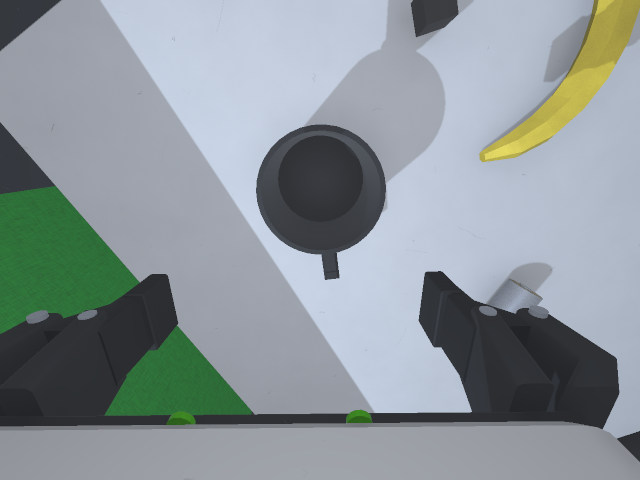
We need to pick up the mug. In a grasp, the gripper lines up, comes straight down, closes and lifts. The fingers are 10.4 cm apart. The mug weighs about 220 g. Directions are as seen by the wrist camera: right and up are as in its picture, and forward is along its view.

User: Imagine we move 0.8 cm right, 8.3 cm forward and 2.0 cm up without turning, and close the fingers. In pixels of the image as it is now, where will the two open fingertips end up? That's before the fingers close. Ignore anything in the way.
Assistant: (246, 246) and (388, 245)

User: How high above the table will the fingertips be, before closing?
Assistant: 7.5 cm

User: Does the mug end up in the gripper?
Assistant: No
